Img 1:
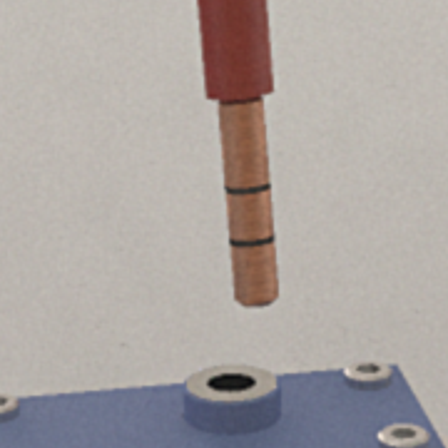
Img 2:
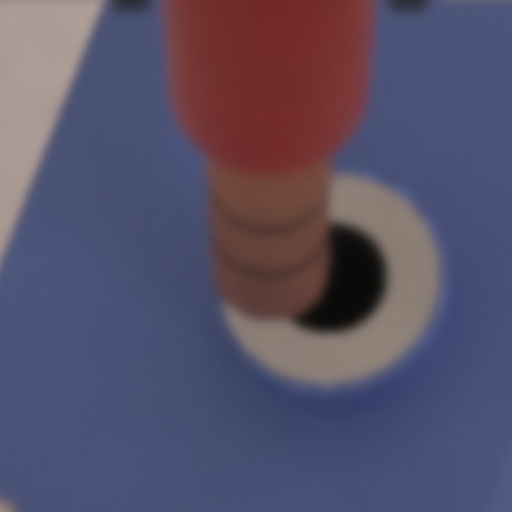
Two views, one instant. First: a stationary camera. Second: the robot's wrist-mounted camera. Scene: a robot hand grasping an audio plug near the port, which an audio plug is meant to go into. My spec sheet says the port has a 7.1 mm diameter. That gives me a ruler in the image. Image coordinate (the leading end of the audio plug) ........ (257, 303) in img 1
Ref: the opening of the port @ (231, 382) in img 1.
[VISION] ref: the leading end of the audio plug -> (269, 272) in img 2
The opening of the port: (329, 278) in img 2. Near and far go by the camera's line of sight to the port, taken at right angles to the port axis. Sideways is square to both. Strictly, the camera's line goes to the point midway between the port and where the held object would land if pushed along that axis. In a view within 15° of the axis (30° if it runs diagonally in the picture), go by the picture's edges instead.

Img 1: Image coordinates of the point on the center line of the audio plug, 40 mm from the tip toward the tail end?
(233, 21)
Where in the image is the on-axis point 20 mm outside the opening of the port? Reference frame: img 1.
(227, 253)
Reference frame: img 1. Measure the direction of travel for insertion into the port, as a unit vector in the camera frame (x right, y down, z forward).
[0.09, 0.91, 0.41]
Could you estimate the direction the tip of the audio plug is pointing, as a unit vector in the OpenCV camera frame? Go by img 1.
[0.13, 0.95, 0.28]
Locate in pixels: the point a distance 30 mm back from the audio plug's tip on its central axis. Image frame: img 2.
(269, 81)
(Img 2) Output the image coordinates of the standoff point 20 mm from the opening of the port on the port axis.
(284, 164)
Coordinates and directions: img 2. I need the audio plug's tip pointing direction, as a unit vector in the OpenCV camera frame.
[0.02, 0.30, 0.95]
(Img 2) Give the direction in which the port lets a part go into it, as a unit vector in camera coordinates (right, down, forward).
[0.16, 0.31, 0.94]
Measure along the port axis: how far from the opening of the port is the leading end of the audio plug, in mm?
12.2 mm
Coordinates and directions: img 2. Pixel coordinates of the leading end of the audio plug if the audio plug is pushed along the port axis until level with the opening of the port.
(298, 335)
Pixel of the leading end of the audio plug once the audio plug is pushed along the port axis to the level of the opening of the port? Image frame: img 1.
(259, 382)
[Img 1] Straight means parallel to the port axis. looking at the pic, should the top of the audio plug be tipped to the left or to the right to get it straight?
right
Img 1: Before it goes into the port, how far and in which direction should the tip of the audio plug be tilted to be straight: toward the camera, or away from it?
7° away from the camera
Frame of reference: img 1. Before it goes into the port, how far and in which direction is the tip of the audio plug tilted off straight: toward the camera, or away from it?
7° toward the camera
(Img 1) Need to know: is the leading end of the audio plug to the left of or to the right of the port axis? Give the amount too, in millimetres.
right, 4.0 mm
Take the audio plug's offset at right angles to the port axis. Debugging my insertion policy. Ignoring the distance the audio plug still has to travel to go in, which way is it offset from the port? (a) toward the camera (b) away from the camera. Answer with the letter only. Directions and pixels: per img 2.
a
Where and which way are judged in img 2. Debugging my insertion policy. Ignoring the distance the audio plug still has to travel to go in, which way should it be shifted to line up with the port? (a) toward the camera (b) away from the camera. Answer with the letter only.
b
